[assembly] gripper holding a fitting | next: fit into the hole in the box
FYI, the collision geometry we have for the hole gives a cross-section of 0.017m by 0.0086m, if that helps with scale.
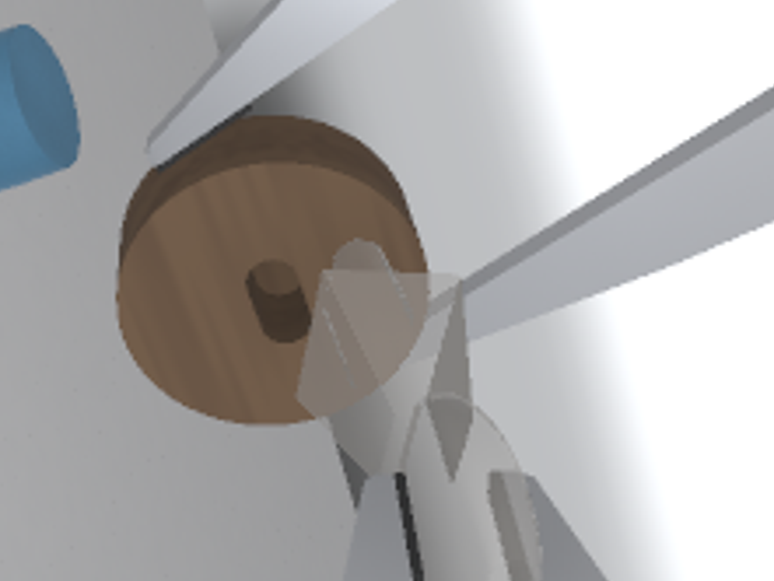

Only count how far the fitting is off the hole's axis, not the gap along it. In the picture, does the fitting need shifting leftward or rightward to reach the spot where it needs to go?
It needs shifting leftward.
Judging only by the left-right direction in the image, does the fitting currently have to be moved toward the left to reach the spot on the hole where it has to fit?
Yes
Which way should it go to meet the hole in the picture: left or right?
Left
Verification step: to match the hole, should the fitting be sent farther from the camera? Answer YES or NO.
YES
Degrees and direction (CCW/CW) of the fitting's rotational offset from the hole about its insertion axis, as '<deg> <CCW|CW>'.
26 CW
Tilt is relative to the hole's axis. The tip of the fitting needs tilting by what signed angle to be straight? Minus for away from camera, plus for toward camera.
-2°
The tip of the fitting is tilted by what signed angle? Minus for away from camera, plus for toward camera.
+2°
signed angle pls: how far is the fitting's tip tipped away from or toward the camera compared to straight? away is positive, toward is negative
-2°
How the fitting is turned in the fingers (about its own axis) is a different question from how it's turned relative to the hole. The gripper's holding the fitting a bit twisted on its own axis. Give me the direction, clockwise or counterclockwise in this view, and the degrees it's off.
Clockwise, 10°
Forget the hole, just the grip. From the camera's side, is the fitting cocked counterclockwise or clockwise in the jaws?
clockwise
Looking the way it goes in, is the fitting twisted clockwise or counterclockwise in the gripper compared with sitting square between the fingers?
It's twisted clockwise in the gripper.
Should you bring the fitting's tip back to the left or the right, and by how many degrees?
The right, 6°
